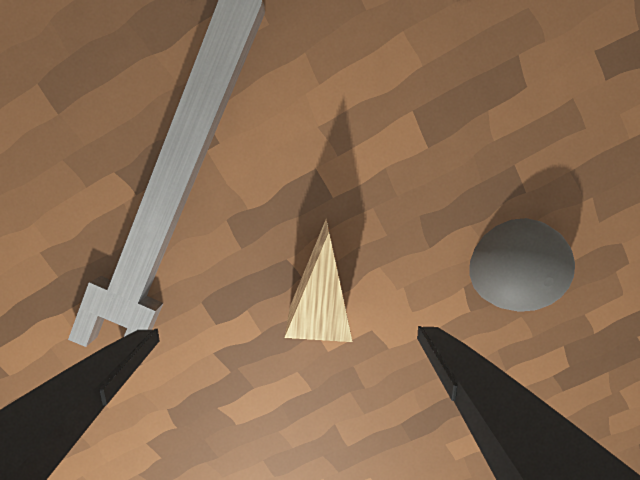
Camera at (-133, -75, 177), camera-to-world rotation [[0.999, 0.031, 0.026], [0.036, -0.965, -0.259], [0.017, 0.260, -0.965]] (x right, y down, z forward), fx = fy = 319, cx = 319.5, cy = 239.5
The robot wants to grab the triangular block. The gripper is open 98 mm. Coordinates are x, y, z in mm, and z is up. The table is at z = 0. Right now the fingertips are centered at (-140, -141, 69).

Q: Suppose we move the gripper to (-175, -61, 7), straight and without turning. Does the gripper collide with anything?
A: No
